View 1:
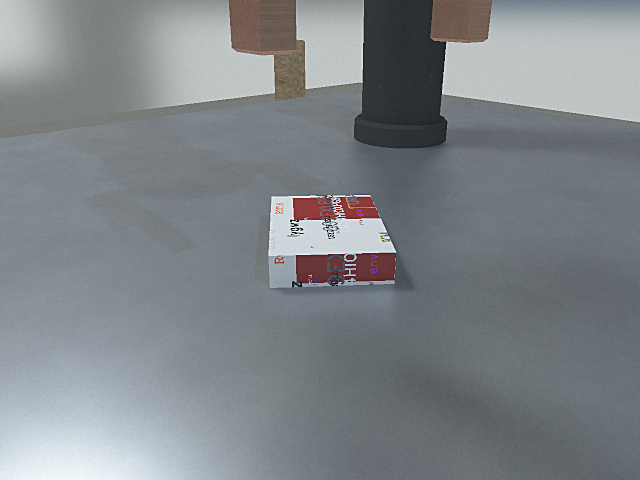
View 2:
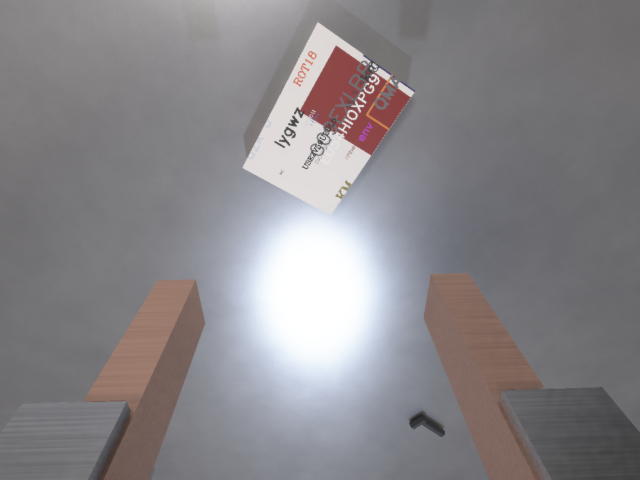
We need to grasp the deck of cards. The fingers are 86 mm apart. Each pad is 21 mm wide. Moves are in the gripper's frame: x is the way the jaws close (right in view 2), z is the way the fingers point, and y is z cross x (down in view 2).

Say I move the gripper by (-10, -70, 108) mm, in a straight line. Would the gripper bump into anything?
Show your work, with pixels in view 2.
Path of the gripper's tip: (314, 297) to (291, 71)
Height above the table: 106 mm to -2 mm
After 108 mm, a finger hits the deck of cards at (380, 78).
Answer: Yes.

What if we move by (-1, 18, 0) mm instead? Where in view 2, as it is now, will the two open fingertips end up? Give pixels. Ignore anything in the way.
(205, 334) and (416, 328)

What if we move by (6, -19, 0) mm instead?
(209, 257) and (449, 251)

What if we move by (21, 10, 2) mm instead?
(259, 315) and (472, 310)

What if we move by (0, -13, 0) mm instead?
(195, 272) and (430, 267)
